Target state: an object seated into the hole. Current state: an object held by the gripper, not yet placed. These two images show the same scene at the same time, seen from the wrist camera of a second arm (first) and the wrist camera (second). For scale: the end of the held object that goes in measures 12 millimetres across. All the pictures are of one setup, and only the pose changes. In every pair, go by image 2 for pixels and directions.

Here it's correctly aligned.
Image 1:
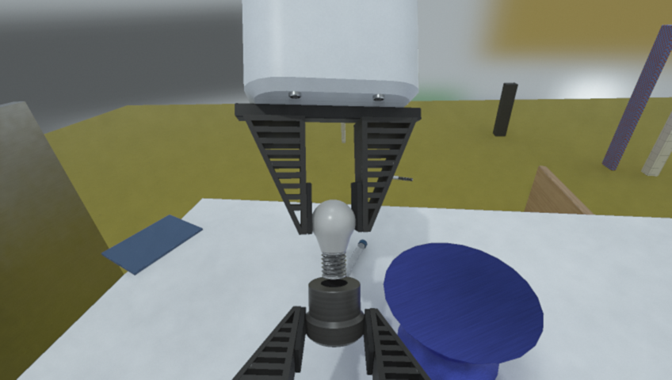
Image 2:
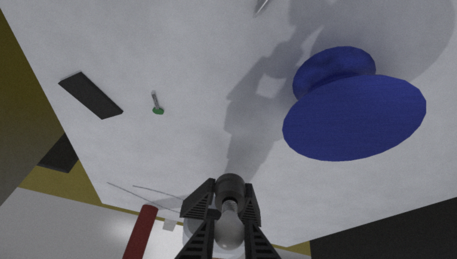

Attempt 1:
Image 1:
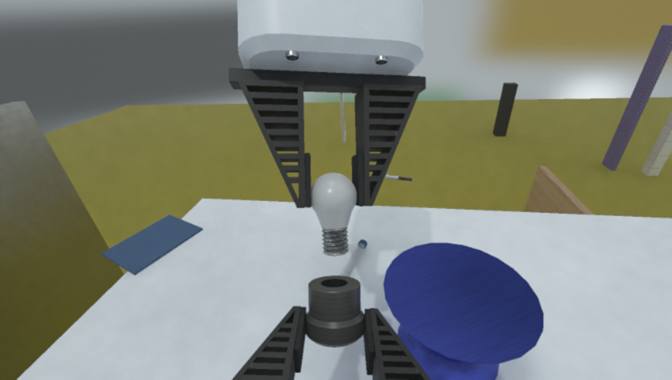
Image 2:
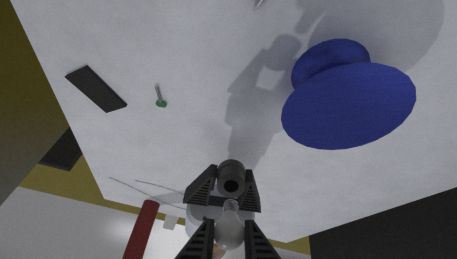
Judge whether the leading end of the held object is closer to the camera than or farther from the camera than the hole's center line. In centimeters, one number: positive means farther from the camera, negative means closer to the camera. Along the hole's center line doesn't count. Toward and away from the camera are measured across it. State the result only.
0.57
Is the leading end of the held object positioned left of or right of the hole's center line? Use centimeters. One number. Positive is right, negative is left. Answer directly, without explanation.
0.01
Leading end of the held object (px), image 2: (231, 204)
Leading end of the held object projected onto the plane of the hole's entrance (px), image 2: (231, 191)
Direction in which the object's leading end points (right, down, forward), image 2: [0.06, -0.40, 0.91]
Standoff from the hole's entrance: 1.55 cm
